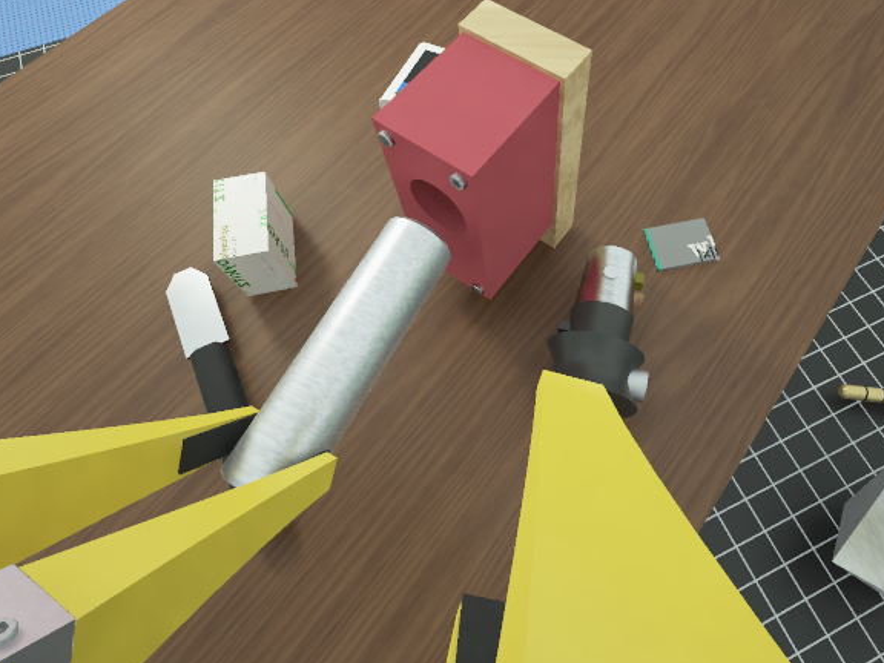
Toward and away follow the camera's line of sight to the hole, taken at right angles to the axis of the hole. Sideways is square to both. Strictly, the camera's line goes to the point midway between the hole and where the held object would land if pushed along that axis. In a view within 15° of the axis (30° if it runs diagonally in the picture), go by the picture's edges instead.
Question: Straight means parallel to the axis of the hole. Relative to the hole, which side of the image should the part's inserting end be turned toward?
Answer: Right
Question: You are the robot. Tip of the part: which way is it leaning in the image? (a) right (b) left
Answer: b
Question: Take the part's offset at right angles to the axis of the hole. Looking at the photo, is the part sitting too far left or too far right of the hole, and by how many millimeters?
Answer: Too far right, 3 mm
